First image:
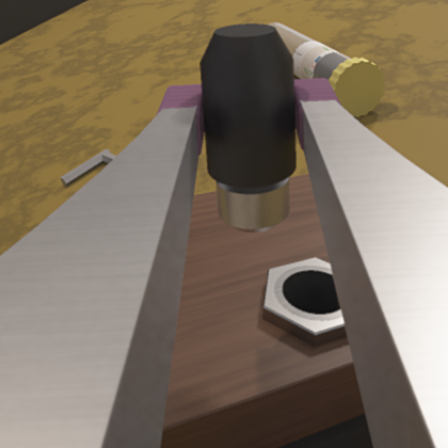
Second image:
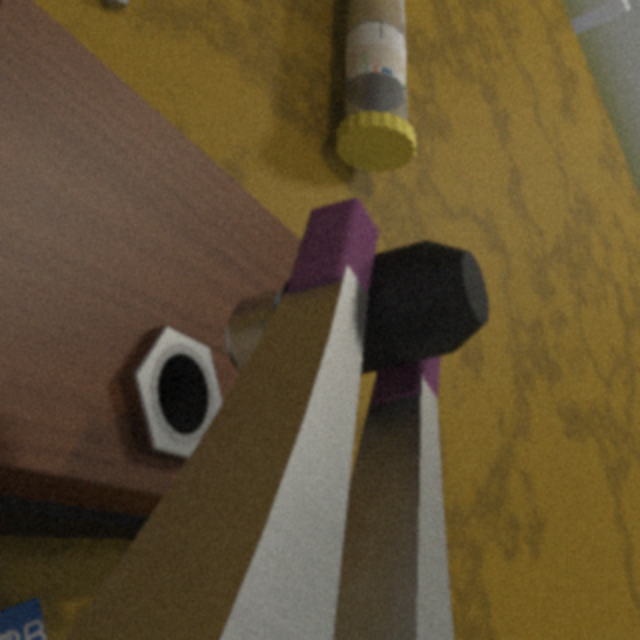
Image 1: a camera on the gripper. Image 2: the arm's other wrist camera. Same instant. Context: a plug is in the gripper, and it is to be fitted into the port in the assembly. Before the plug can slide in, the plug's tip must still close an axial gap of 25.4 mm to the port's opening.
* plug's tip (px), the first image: (254, 218)
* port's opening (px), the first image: (315, 291)
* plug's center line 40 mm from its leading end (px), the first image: (246, 61)
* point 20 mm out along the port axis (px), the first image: (319, 224)
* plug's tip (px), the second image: (245, 345)
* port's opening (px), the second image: (184, 393)
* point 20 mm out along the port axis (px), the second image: (269, 377)
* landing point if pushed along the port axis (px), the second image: (126, 368)
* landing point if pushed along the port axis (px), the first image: (252, 307)

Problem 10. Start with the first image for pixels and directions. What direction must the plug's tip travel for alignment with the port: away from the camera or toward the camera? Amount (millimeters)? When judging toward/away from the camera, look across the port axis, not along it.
away, 8.3 mm

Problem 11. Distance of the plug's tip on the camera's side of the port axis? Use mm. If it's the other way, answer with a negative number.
8.3

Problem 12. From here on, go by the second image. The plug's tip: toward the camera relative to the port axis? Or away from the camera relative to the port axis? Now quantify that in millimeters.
toward, 16.7 mm

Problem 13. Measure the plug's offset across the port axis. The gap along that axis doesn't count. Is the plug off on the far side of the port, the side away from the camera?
No
